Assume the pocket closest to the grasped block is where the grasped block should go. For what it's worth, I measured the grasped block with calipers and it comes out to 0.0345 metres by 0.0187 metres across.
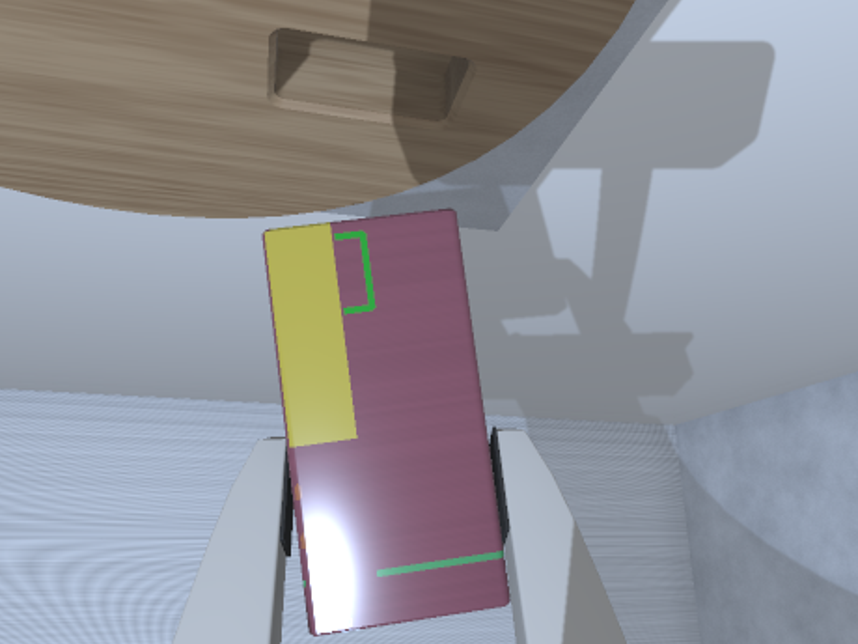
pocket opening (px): (369, 84)
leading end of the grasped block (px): (361, 231)
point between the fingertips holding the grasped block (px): (392, 441)
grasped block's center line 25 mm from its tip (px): (378, 362)
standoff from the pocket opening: 28.4 mm
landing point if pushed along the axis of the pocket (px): (364, 103)
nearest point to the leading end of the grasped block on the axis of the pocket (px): (366, 216)
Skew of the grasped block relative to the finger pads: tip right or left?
left
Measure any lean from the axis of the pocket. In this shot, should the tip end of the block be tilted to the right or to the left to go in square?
It should be tilted to the right.
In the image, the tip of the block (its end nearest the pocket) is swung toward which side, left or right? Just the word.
left
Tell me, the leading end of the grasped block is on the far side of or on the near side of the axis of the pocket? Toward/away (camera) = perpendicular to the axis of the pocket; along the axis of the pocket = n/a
far side
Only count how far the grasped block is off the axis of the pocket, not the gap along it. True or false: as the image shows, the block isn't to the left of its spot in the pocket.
False
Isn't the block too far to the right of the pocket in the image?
No
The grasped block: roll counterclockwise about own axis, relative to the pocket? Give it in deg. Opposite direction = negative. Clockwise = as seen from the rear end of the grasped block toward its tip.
+11
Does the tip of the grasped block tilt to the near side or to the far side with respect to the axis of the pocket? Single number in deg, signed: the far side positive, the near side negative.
-12
